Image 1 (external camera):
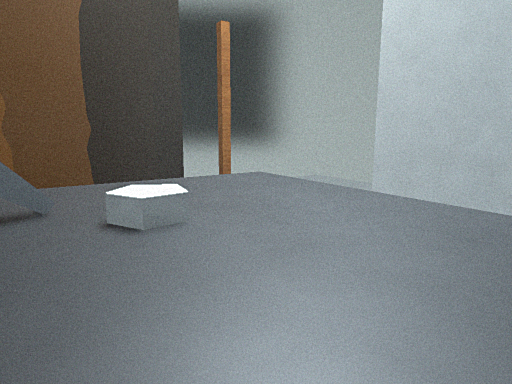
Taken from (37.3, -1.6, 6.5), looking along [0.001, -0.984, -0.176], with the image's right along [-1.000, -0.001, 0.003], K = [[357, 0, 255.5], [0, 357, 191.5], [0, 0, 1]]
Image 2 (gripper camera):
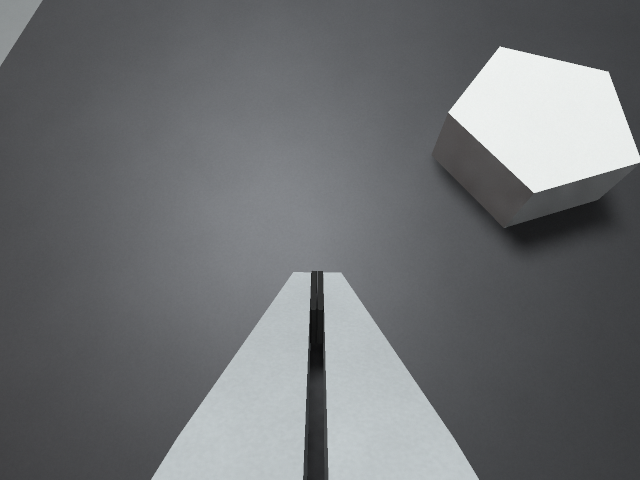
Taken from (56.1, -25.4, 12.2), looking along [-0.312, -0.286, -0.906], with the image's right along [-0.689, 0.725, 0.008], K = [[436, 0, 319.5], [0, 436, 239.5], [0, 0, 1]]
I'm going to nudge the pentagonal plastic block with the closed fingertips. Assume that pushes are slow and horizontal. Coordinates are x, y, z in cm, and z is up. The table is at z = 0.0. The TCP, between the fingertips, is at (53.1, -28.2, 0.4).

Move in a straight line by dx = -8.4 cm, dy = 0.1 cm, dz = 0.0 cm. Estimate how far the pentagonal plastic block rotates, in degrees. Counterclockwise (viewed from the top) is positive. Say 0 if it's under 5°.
-26

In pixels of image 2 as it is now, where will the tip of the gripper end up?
(487, 121)

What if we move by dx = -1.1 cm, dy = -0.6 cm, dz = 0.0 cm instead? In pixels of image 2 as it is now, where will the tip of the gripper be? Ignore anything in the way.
(329, 247)

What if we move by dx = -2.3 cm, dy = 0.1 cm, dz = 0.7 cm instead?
(374, 227)
